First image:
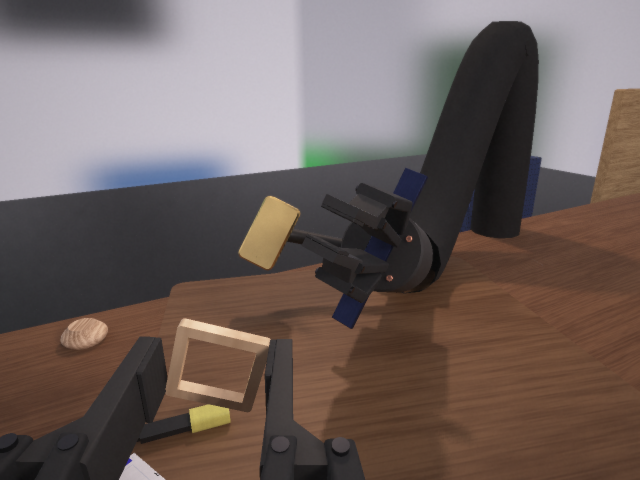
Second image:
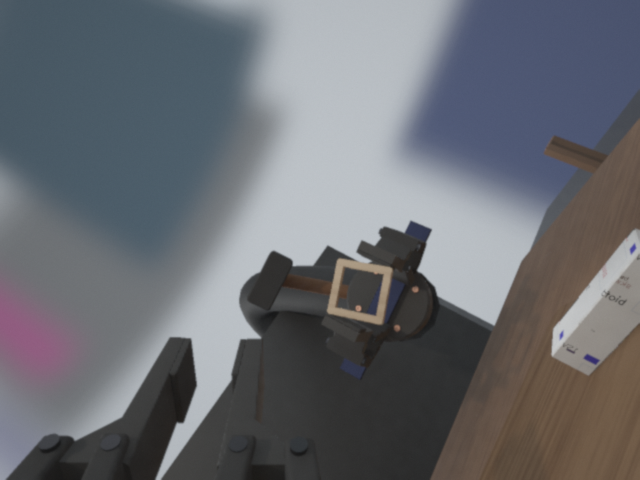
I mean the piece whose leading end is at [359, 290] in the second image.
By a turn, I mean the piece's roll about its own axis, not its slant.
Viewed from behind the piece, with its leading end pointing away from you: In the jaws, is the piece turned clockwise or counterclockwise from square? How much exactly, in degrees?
15° clockwise
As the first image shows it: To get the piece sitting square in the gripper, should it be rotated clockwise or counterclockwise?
counterclockwise
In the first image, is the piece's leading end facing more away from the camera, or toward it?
away
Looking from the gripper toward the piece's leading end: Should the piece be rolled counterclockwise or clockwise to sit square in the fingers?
counterclockwise
